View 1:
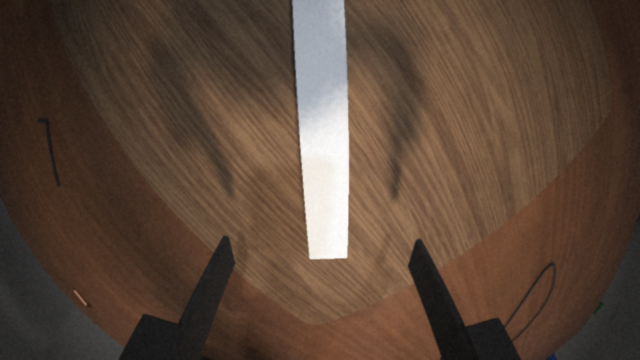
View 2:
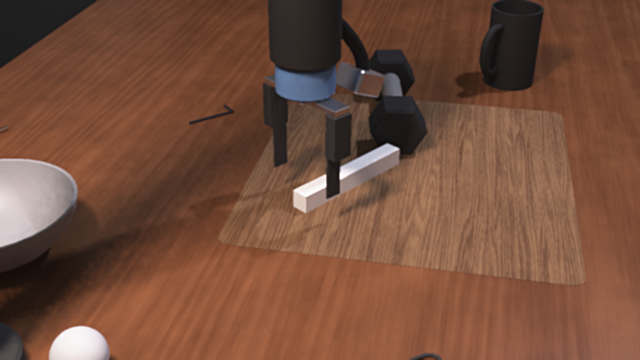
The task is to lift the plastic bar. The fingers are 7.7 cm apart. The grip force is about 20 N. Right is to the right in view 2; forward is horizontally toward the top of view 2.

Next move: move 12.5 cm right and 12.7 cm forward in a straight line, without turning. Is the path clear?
No
